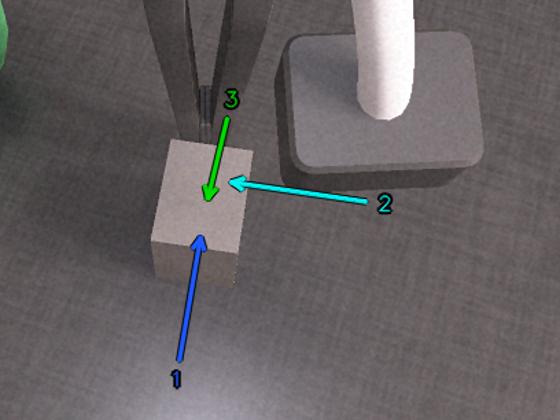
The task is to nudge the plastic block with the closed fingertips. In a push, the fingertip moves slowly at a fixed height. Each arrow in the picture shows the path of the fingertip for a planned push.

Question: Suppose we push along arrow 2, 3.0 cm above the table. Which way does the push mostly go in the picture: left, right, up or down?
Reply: left

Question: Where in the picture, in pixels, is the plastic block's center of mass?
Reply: (202, 216)

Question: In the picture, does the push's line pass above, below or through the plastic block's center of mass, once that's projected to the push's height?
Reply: Above it

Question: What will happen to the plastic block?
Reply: It slides, and turns counterclockwise by about 15° (seen from above).
